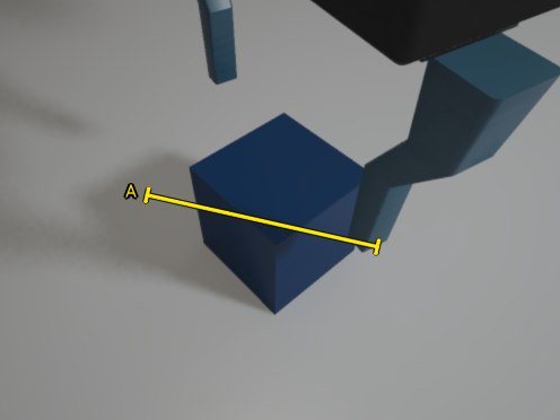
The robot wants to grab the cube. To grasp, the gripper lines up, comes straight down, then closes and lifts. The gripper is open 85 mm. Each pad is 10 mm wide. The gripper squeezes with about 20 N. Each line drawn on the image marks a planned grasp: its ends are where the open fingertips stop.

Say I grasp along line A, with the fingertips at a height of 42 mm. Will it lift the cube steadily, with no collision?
No.
